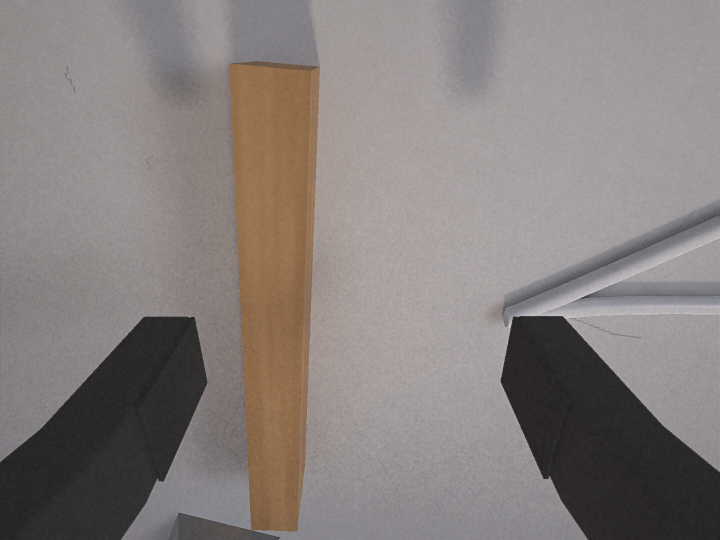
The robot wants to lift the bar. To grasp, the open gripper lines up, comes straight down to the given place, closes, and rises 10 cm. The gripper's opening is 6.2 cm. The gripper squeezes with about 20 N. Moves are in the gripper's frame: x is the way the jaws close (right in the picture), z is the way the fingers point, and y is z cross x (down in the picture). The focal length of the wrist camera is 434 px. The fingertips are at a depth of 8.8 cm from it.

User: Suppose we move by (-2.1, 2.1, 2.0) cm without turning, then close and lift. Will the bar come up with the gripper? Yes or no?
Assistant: No
